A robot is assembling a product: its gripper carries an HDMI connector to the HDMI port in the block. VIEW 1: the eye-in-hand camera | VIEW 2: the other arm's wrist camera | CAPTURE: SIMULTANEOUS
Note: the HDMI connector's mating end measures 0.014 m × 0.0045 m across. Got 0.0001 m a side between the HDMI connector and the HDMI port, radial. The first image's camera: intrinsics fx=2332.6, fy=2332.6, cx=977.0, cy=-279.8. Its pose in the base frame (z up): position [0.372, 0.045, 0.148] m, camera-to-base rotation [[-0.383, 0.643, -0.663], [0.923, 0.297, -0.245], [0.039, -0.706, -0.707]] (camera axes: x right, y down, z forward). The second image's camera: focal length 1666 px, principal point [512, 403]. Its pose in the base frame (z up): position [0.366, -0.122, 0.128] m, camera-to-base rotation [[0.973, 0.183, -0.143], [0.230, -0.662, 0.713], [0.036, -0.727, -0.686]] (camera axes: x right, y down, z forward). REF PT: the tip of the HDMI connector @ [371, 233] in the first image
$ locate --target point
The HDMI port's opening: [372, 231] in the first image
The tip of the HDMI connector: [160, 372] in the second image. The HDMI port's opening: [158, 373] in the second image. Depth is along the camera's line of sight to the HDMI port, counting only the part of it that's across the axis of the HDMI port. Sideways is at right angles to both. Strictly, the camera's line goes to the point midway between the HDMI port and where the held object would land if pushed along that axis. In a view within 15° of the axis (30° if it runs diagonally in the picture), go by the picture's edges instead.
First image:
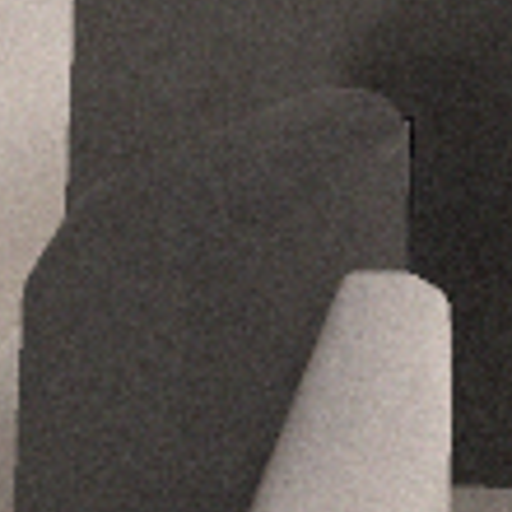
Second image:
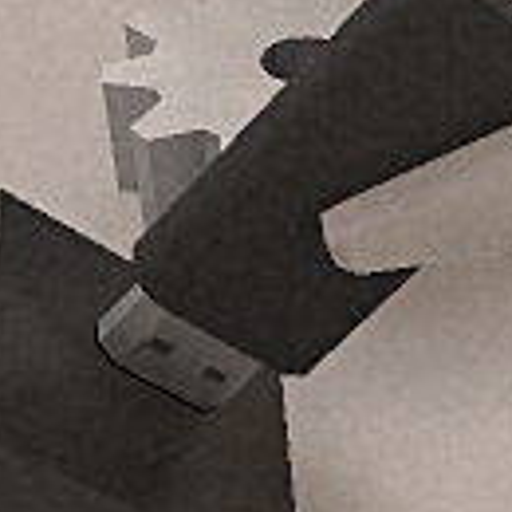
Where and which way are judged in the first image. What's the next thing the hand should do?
It's lined up and straight, so push it straight in.

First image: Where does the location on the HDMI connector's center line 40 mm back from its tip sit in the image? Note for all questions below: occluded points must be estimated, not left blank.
[168, 388]

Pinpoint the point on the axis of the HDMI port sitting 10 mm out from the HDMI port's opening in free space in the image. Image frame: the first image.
[333, 261]

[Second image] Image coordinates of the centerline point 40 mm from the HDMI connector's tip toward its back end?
[447, 87]

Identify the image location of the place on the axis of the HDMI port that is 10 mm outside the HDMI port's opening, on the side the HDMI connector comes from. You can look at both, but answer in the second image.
[224, 307]

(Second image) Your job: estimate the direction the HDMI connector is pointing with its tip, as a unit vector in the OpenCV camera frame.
[-0.69, 0.59, 0.41]

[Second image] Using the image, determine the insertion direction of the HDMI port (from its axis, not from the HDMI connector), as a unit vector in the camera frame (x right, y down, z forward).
[-0.69, 0.60, 0.41]

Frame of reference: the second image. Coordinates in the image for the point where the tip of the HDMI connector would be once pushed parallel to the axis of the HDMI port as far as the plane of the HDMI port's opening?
[159, 373]

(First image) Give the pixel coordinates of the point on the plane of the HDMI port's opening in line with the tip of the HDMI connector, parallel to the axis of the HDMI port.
[372, 232]
